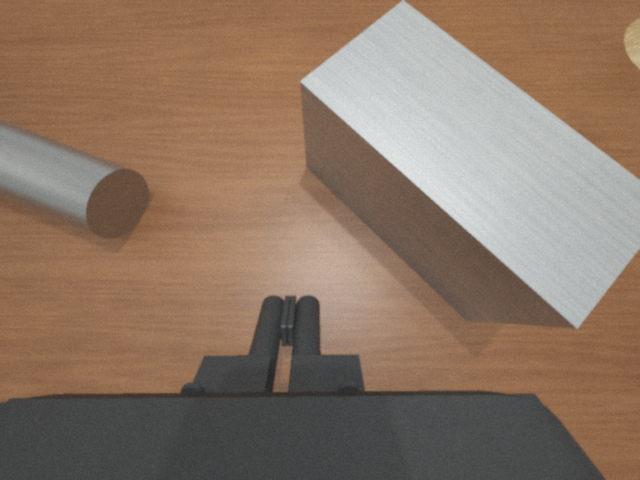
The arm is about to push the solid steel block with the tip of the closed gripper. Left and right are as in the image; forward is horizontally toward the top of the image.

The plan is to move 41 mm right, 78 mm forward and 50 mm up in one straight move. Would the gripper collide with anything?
Yes
